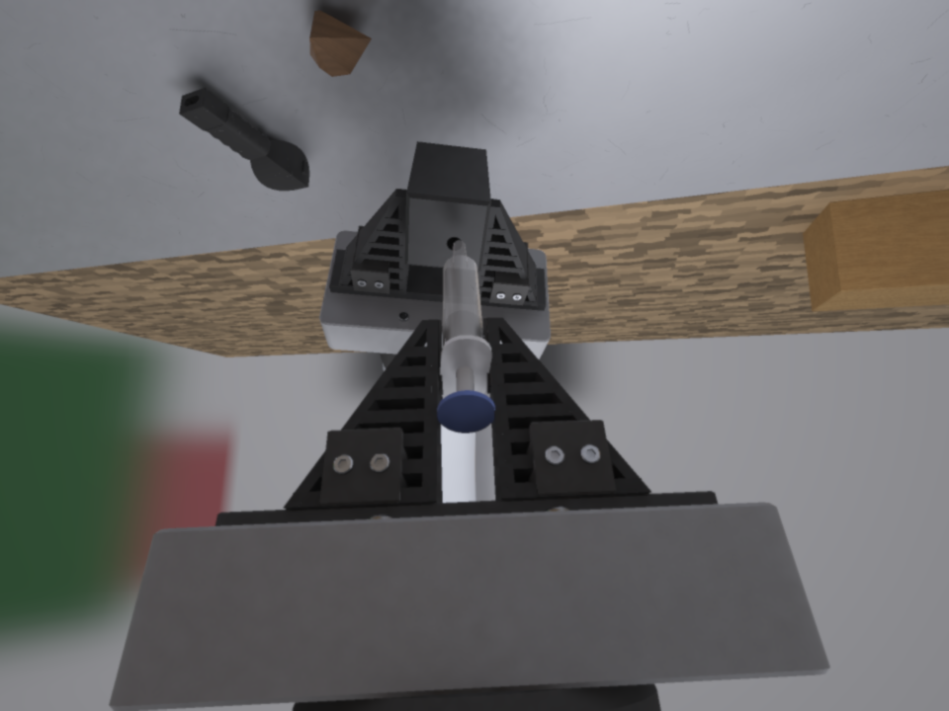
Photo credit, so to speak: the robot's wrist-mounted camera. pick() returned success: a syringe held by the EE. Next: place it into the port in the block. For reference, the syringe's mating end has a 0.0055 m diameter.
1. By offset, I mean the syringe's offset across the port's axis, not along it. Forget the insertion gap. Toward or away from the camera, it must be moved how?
Away from the camera

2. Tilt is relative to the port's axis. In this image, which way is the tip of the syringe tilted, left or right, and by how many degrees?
Left, 1.6 degrees

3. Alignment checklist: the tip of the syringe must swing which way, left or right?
right

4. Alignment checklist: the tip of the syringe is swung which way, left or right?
left

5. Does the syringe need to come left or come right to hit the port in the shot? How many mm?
Left, 2 mm

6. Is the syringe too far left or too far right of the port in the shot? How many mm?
Right, 2 mm
